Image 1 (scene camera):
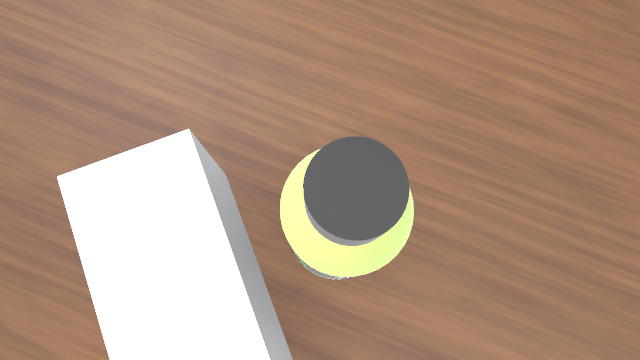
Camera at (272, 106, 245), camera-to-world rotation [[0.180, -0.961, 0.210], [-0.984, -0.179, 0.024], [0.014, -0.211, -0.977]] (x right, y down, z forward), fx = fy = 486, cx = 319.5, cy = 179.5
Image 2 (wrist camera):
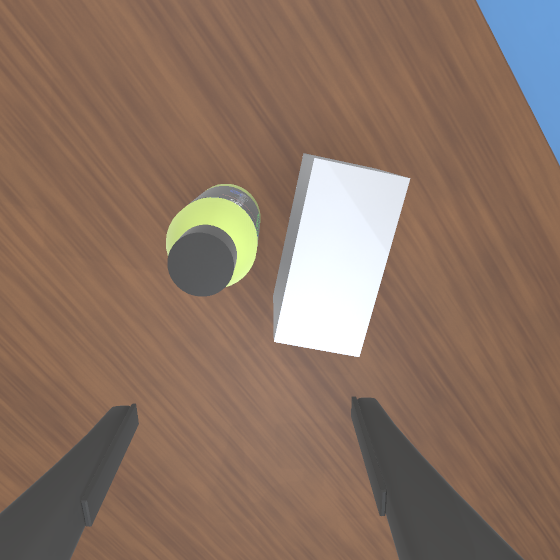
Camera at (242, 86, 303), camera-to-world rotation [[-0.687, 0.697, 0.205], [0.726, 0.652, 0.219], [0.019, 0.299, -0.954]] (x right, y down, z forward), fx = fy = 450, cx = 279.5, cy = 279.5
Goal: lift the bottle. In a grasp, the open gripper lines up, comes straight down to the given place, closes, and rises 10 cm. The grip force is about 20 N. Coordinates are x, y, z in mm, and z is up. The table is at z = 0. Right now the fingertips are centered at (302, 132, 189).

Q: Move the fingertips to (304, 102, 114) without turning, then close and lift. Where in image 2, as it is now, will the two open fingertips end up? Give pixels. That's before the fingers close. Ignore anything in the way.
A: (130, 276) and (272, 271)

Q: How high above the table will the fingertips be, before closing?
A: 114 mm

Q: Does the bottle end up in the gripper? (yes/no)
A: yes
